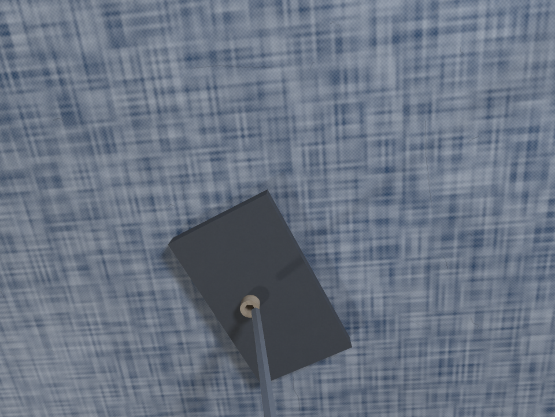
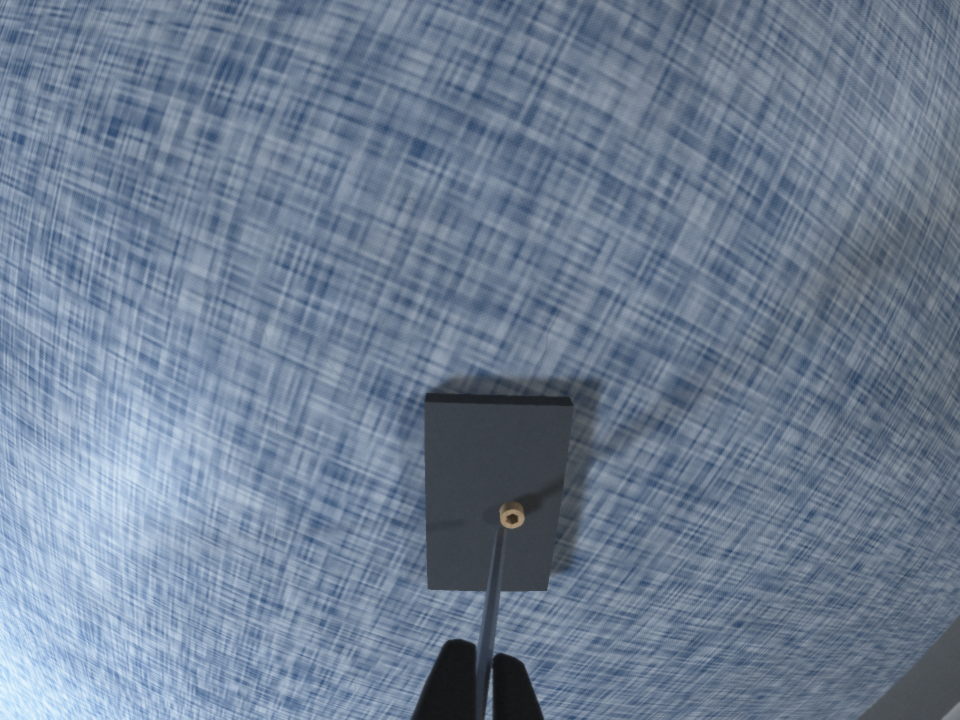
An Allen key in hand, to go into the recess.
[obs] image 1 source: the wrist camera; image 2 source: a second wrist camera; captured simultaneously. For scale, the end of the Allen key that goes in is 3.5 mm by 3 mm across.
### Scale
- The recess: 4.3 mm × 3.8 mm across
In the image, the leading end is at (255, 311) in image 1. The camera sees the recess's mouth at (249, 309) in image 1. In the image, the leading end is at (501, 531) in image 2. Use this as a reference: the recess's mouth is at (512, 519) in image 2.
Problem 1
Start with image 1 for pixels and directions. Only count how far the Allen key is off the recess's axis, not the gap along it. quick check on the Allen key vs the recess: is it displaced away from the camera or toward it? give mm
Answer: toward the camera, 3 mm

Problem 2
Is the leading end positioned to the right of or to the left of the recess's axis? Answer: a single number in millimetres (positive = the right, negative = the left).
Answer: 2

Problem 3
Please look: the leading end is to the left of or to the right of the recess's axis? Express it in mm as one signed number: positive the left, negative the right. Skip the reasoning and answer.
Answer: -2

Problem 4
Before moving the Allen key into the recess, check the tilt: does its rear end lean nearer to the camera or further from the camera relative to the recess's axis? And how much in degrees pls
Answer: Further, 1°

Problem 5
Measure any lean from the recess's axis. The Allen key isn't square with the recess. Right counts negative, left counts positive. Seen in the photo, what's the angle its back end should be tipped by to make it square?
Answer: 10°

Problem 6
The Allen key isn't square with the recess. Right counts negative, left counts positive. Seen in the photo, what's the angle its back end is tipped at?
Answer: -10°
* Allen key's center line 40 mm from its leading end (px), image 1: (268, 400)
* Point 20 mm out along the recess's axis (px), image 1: (243, 343)
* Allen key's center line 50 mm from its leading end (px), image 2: (485, 648)
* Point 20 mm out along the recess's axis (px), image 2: (517, 562)
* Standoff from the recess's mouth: 5 mm
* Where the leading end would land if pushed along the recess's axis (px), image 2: (500, 521)
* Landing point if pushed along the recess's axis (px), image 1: (256, 303)
